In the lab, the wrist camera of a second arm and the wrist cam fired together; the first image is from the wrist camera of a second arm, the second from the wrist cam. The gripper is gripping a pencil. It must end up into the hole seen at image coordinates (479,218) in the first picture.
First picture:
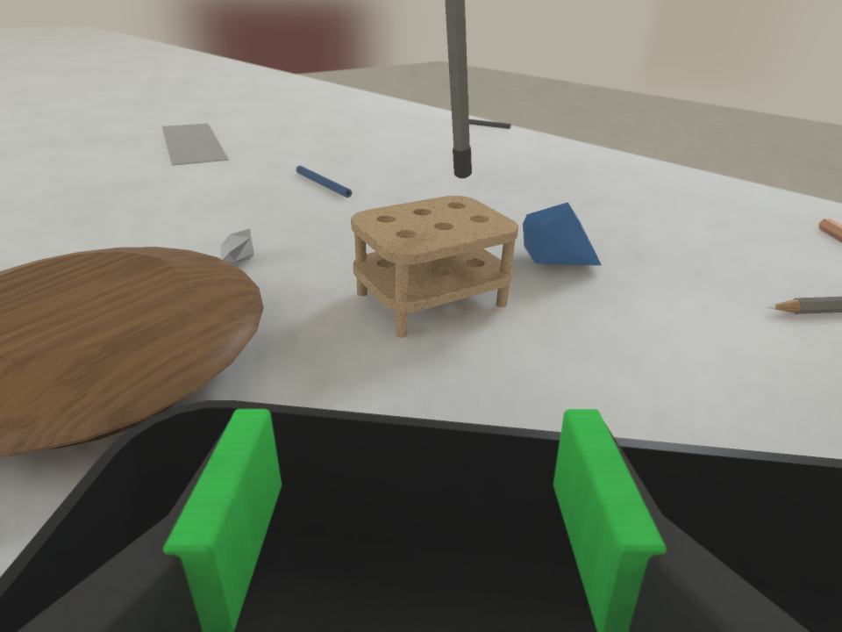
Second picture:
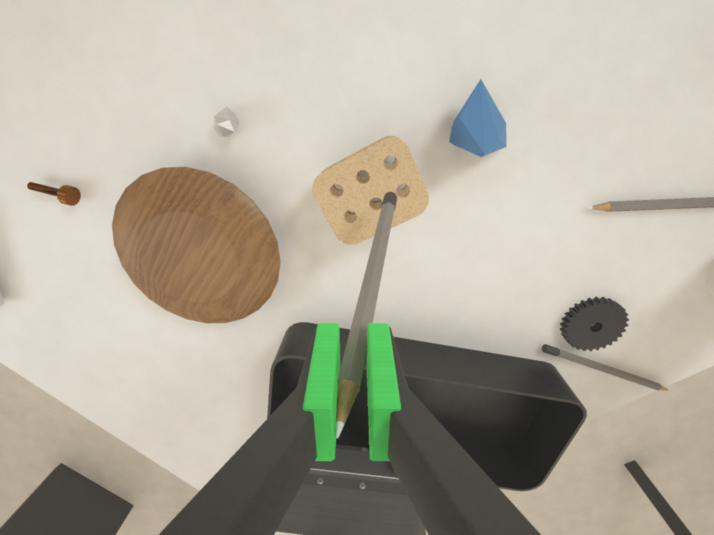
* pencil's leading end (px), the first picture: (463, 174)
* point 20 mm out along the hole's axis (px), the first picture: (483, 173)
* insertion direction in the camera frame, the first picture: [-0.03, 0.85, 0.53]
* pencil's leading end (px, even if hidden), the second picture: (390, 197)
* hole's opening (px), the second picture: (403, 190)
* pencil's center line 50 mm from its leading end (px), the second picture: (379, 249)
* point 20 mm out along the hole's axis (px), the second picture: (405, 198)
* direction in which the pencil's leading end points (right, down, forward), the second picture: [0.18, -0.62, 0.76]
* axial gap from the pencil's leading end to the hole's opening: 1.91 cm
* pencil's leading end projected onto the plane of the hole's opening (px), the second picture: (389, 190)
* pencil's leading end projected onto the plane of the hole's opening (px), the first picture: (460, 218)
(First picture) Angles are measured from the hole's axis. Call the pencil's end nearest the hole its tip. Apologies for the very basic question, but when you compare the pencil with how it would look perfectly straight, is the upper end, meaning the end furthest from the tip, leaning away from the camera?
No
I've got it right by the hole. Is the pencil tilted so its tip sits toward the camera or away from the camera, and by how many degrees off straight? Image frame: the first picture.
Tip away from the camera, 15.5°
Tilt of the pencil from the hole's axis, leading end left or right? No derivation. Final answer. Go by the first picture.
right
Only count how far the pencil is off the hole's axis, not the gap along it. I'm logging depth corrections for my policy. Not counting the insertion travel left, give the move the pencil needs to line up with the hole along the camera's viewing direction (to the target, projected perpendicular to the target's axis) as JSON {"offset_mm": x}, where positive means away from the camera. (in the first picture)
{"offset_mm": 1.0}
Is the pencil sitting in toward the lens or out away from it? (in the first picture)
in
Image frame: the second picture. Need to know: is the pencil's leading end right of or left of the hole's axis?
left
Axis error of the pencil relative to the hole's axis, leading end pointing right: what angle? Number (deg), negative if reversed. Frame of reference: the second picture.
7.8
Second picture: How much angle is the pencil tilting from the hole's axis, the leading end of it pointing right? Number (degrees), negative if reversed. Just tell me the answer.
7.8
